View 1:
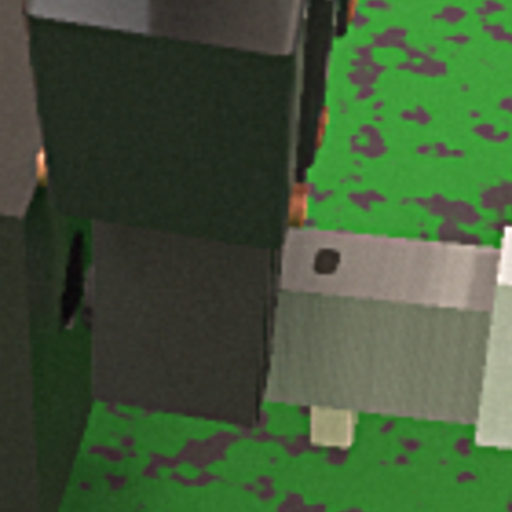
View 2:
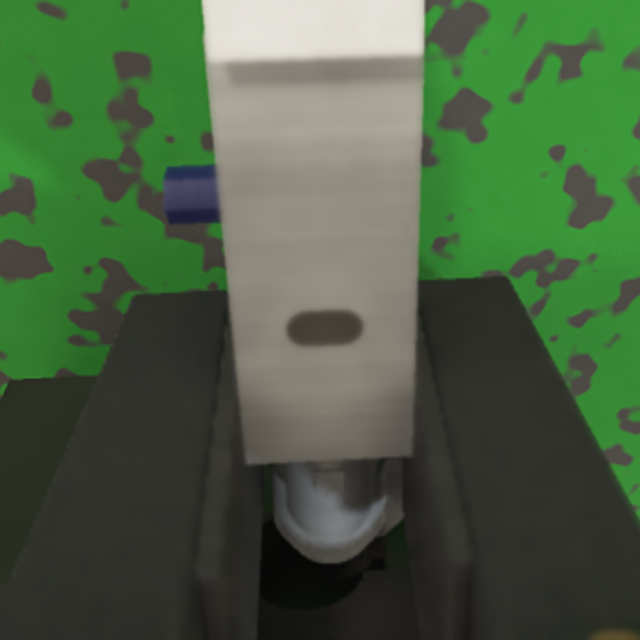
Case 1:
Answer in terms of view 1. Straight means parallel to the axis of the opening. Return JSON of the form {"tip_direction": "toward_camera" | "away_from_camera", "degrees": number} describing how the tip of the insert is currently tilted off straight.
{"tip_direction": "away_from_camera", "degrees": 2}
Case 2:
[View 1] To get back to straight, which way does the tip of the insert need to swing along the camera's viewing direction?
Toward the camera
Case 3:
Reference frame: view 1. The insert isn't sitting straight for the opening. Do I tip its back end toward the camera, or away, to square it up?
Away
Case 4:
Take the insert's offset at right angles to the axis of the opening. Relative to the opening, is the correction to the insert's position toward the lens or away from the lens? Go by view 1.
Away from the lens
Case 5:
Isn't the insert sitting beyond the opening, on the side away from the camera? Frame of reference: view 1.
No
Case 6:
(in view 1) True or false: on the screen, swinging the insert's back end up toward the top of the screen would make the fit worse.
True
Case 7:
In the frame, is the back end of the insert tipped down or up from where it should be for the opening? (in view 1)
up
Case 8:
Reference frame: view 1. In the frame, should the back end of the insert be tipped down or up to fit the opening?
down
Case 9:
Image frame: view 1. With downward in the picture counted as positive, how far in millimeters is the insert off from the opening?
+2 mm
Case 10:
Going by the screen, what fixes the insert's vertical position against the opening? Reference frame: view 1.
Bring it higher
